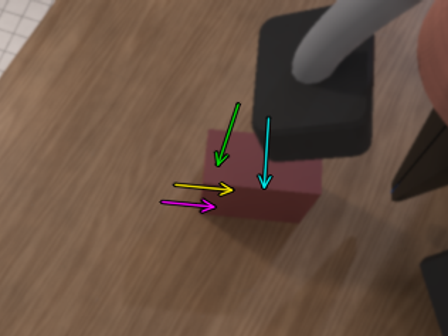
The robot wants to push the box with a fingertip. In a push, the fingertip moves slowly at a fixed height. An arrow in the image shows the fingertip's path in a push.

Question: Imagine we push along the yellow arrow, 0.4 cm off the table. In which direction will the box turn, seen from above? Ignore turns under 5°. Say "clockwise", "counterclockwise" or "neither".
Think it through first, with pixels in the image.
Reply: The push goes from (175, 184) to (231, 190).
In the image, it goes mostly right.
The center of mass is at (256, 179). Projected to the push's height, it's at (251, 192).
The push's line passes through the center of mass.
Pushing right, through the center of mass, slides it with almost no turn.
Answer: neither
